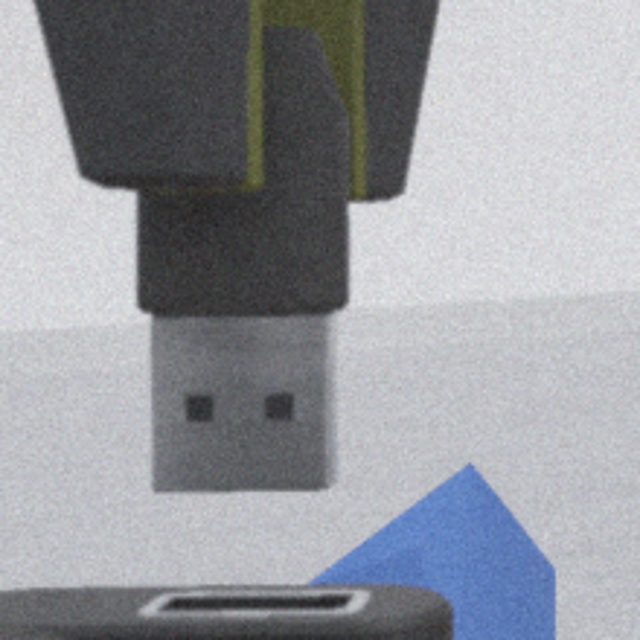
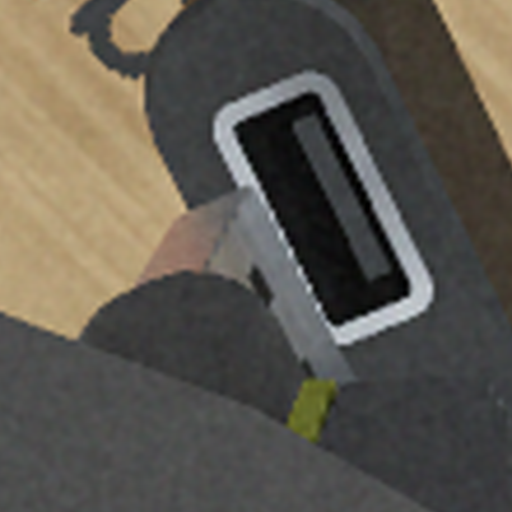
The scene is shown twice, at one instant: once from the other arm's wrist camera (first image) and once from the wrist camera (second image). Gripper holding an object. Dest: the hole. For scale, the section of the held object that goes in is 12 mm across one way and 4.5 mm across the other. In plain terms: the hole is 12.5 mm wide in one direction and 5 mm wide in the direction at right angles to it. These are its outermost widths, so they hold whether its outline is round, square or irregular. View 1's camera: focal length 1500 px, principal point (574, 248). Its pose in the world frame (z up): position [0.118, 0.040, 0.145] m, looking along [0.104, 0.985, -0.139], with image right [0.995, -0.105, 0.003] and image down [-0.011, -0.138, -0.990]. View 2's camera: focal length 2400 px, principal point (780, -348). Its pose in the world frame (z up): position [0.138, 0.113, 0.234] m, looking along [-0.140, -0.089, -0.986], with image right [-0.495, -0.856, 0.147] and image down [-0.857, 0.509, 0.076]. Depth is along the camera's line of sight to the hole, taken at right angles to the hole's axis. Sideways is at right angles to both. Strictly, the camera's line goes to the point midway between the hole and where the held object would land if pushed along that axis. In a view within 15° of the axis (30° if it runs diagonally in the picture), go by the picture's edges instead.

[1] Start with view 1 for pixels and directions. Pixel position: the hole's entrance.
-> (257, 603)
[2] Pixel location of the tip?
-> (246, 488)
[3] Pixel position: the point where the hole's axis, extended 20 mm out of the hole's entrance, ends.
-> (254, 304)
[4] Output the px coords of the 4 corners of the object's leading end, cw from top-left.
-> (150, 494), (166, 484), (339, 482), (330, 491)
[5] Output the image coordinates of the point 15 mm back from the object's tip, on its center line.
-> (244, 268)
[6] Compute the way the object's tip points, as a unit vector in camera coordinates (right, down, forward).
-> [0.01, 1.00, -0.02]
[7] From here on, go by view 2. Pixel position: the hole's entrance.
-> (323, 209)
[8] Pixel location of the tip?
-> (267, 302)
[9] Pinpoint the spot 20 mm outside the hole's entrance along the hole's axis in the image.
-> (244, 382)
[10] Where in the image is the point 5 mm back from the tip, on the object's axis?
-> (246, 346)
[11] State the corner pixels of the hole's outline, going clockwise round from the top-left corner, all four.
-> (229, 124), (316, 87), (416, 294), (331, 330)
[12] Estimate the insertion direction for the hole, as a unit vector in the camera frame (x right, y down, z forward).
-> [-0.01, -0.15, 0.99]
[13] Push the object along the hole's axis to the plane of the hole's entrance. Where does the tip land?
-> (295, 243)
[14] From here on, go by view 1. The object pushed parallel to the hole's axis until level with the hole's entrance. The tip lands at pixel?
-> (247, 596)
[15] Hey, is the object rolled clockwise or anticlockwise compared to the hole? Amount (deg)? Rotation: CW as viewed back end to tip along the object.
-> anticlockwise, 2°
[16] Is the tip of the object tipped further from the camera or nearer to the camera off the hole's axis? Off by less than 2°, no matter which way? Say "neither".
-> neither
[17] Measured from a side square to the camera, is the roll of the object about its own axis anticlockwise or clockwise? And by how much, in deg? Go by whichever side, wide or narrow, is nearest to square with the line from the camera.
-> clockwise, 11°
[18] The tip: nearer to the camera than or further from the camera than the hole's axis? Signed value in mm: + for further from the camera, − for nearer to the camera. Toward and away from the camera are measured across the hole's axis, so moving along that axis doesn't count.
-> +2
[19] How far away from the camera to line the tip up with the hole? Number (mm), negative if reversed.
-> -2
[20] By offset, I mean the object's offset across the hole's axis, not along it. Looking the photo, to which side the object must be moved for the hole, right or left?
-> Right
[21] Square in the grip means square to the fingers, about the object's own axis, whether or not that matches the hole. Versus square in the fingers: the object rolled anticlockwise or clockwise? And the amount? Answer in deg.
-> anticlockwise, 23°
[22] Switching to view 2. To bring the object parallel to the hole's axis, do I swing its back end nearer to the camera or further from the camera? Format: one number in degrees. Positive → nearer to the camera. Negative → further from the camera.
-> 0
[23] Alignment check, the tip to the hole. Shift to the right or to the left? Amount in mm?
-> right, 1 mm
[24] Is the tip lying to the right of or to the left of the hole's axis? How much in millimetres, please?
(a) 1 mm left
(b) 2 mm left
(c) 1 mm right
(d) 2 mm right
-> a
